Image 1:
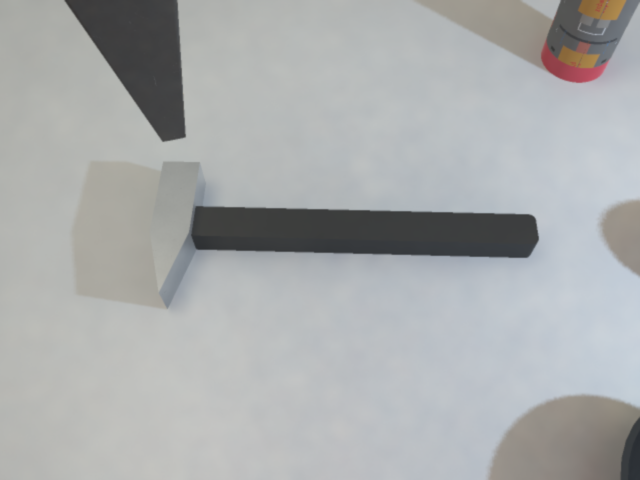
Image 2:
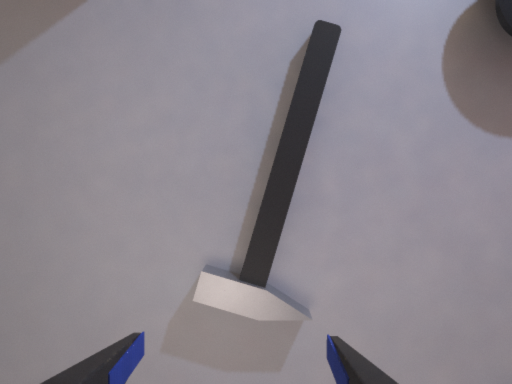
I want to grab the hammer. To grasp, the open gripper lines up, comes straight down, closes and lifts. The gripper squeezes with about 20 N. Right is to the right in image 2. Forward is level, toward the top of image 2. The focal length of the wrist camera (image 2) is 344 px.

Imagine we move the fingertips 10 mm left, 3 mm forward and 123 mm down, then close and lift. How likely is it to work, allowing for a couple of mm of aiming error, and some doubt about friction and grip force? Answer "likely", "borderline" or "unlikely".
borderline
